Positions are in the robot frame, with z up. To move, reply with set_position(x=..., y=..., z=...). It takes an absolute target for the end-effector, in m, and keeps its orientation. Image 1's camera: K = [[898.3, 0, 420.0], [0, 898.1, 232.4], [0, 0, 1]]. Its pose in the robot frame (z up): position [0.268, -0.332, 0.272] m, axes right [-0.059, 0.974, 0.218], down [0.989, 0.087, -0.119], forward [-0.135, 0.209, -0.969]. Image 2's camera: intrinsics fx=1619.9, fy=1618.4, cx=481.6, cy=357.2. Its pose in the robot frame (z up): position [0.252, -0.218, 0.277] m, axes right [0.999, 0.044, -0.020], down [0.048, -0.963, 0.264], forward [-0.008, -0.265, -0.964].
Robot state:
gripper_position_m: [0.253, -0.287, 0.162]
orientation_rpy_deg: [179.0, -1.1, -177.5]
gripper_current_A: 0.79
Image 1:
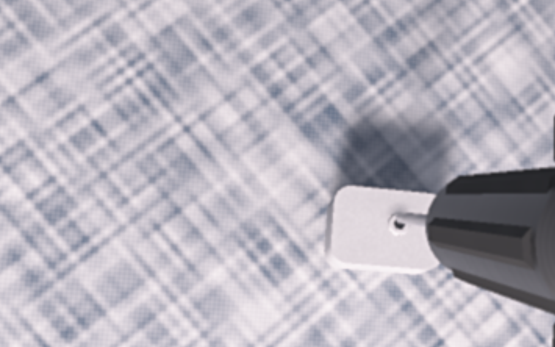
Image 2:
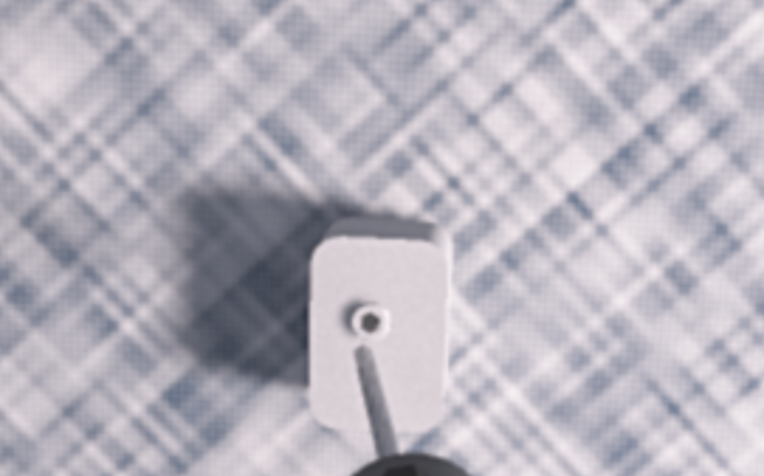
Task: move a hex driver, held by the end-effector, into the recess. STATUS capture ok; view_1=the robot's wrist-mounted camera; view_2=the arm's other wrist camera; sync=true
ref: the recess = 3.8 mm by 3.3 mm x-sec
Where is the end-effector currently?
[0.253, -0.287, 0.162]
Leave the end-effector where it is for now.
set_position(x=0.253, y=-0.287, z=0.162)
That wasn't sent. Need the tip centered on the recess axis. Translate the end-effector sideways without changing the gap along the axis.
set_position(x=0.253, y=-0.285, z=0.162)
